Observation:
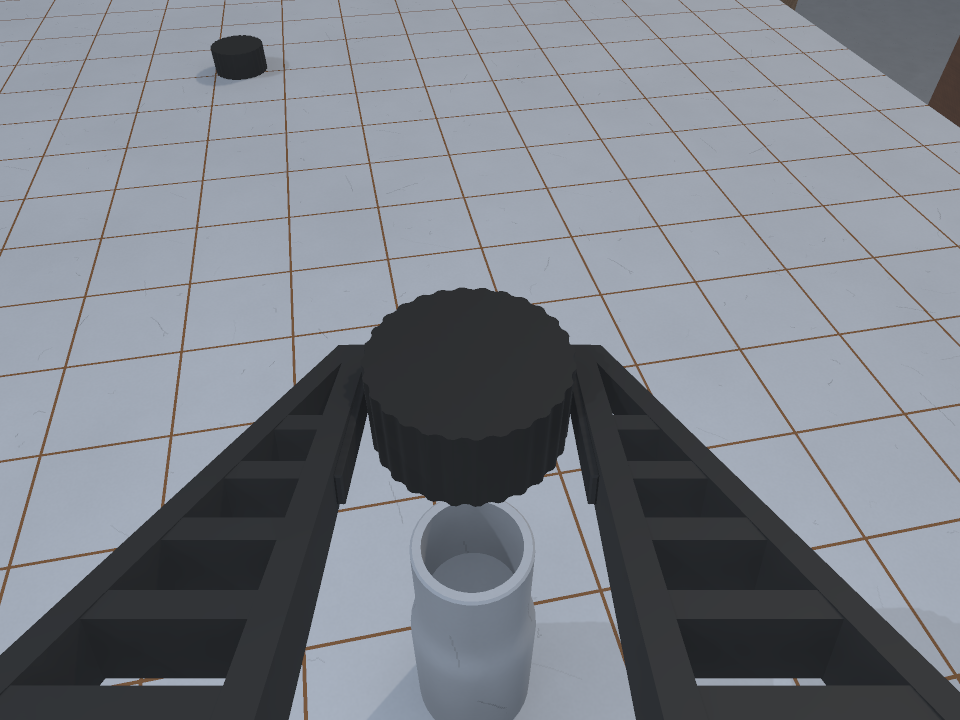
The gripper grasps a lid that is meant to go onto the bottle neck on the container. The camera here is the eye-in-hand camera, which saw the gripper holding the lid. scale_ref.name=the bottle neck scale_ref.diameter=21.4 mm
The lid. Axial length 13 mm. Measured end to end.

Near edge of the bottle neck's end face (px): [473, 601]
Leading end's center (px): [469, 423]
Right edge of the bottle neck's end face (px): [532, 543]
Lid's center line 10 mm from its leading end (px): [468, 373]
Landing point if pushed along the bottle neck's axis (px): [471, 545]
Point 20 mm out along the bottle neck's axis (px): [471, 474]
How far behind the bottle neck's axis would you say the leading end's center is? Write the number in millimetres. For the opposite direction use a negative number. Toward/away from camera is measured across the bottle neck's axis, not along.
-0.1
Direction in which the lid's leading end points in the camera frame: [0.00, 0.70, 0.71]
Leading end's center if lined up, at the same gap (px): [470, 423]
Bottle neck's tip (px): [472, 544]
